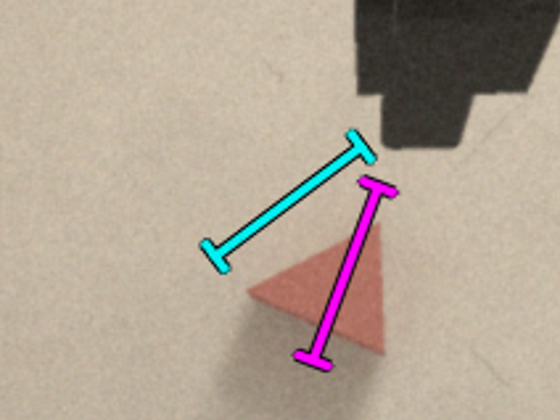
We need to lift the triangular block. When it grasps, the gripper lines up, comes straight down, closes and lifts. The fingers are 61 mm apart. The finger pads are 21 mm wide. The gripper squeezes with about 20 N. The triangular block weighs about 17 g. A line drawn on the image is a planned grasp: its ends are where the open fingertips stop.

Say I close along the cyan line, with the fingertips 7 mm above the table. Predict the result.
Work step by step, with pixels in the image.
Open fingertips: (215, 256) and (361, 146)
Way in: clear.
Between the pads: nothing. They close 7 mm to the side of it.
Answer: The fingers miss it, and close on air.
